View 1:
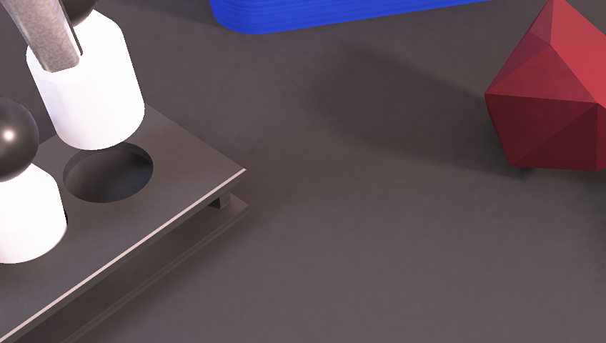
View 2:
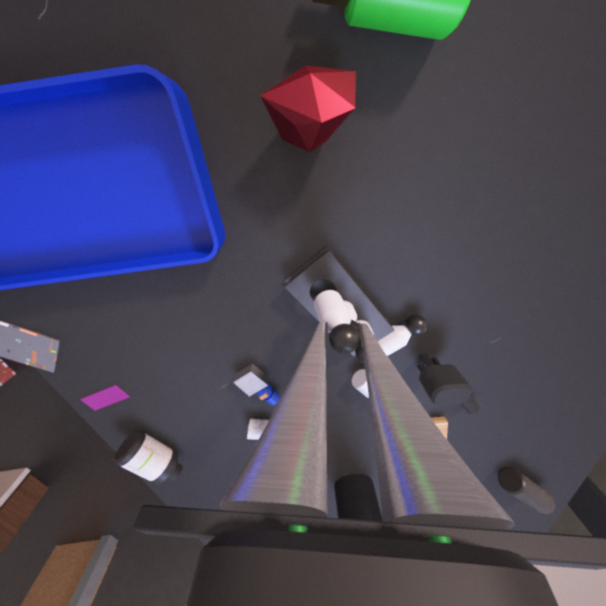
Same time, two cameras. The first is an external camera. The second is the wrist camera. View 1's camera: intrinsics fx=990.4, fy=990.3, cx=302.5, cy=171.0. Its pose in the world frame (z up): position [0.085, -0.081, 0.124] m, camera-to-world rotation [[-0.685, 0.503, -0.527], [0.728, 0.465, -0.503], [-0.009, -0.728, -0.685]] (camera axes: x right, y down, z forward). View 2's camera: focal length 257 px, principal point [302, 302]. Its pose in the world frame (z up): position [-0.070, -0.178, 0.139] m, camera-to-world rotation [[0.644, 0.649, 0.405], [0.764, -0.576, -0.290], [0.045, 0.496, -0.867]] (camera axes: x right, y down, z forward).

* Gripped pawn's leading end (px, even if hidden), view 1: [100, 116]
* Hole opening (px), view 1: [108, 171]
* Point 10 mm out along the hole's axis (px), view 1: [100, 134]
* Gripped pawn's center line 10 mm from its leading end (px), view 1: [87, 81]
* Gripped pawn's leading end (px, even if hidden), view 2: [327, 302]
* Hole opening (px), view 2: [323, 291]
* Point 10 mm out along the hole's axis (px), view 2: [324, 298]
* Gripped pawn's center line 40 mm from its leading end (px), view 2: [348, 346]
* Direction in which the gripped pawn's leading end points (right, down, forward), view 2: [-0.18, -0.56, 0.81]
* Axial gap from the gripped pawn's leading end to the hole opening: 15.4 mm
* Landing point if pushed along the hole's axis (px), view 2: [324, 290]
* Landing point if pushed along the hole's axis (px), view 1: [111, 173]

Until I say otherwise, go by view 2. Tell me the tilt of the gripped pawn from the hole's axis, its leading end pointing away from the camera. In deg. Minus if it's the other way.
-7.0

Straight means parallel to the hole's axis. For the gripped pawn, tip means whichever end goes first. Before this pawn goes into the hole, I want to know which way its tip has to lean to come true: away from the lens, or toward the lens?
Away from the lens

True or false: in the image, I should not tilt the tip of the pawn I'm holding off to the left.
True

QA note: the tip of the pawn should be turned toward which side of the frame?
Right

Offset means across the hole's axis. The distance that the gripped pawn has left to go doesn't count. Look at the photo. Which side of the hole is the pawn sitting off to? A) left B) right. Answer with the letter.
B

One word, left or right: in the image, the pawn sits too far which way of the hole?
right

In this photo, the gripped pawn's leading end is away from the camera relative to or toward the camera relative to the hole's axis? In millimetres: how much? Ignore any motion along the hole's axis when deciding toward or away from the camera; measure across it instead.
Toward, 0.4 mm

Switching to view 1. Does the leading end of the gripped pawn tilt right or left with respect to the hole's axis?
Right

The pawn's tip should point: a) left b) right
a

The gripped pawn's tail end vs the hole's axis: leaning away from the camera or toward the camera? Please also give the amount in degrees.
Toward, 7.2 deg

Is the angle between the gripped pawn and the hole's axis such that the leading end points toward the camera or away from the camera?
Away
